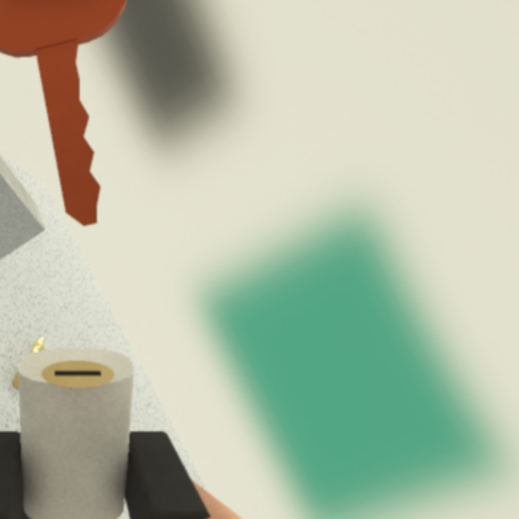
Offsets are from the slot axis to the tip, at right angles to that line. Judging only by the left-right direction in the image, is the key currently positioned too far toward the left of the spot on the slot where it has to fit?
No

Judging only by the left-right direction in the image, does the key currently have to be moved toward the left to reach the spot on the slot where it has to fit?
Yes

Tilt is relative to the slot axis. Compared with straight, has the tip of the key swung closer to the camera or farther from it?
closer

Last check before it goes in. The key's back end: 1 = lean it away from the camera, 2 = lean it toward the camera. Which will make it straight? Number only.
2

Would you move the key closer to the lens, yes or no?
Yes

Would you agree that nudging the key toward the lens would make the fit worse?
No

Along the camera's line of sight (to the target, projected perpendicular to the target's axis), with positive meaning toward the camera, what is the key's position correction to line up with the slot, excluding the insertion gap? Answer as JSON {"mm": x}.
{"mm": 9}

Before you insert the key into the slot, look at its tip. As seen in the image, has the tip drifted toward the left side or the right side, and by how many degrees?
The right side, 12 degrees

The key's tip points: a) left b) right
b

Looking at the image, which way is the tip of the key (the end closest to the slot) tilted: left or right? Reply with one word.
right
